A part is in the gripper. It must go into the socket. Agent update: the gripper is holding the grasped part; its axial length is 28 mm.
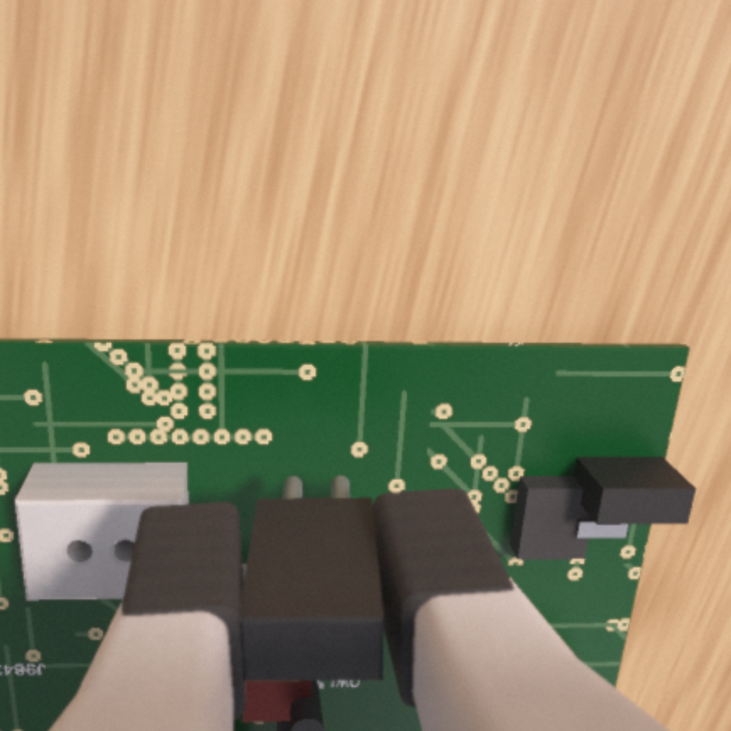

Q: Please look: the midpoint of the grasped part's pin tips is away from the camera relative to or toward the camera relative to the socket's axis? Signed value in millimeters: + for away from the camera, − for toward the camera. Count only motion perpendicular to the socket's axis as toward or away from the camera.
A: -10

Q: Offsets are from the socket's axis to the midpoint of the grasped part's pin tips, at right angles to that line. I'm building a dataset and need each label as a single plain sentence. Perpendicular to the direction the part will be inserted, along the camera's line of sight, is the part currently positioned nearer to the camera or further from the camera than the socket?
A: It is positioned nearer to the camera.

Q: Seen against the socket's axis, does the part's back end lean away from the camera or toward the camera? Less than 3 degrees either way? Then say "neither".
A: neither

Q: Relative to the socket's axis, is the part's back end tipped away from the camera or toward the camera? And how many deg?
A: away, 1 degree

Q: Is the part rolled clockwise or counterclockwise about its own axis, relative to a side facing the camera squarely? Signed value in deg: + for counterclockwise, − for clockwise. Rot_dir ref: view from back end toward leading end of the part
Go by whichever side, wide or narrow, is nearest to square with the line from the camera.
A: 3

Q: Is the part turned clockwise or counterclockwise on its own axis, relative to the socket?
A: counterclockwise
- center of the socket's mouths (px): (102, 552)
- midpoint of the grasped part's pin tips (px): (316, 484)
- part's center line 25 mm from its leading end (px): (312, 625)
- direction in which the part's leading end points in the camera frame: [0.03, -0.40, 0.92]
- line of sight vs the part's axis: 27 degrees
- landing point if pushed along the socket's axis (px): (316, 482)
